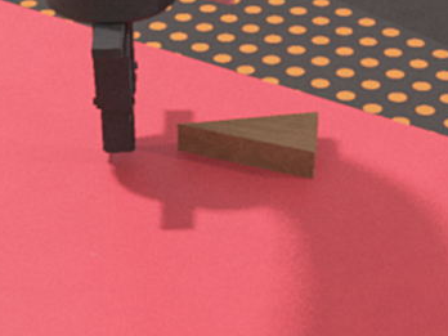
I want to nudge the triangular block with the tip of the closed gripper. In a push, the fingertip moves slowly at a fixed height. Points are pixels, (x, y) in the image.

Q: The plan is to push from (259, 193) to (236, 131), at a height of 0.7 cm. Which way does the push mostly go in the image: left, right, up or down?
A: up

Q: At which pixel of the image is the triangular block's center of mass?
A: (269, 142)

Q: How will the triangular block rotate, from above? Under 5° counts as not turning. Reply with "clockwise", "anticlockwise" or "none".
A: clockwise
